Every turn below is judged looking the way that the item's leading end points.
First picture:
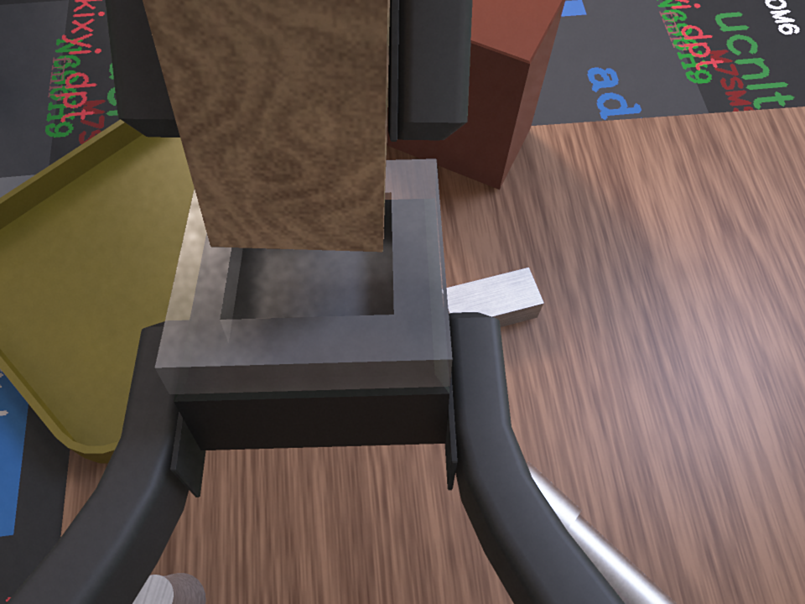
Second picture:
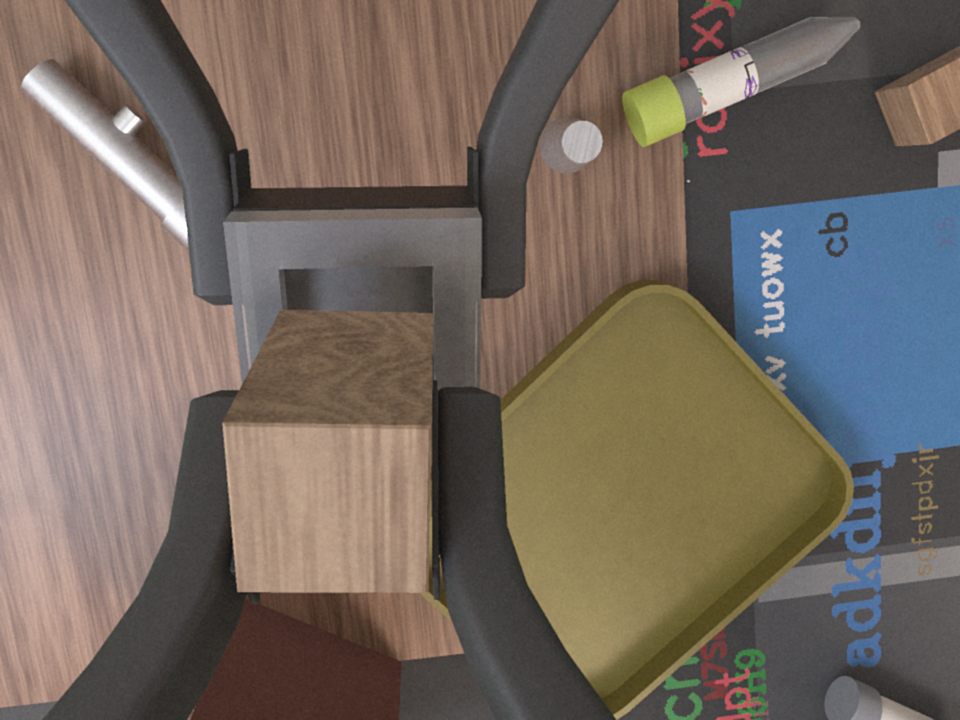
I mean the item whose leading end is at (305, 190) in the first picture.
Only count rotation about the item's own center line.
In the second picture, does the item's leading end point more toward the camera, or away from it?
Away

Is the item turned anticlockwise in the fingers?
No
